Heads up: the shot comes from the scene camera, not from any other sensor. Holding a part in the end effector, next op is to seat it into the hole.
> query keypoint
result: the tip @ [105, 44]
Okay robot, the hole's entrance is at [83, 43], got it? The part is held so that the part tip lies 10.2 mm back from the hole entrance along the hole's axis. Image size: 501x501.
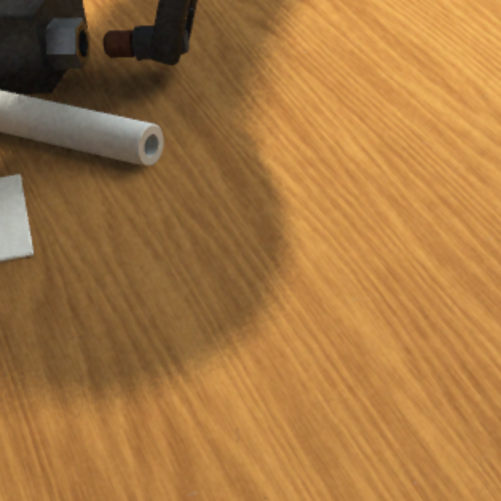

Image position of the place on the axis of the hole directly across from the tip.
[105, 43]
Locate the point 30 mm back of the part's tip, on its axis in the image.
[172, 41]
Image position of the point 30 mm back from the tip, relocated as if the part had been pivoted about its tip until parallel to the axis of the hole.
[171, 43]
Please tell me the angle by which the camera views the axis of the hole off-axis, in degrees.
71°
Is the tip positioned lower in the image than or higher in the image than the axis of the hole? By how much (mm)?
Lower, 0.6 mm
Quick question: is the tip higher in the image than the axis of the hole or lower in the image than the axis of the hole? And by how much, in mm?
Lower, 0.6 mm
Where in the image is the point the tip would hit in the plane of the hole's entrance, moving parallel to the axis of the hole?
[83, 44]
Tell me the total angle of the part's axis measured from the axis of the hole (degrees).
4°
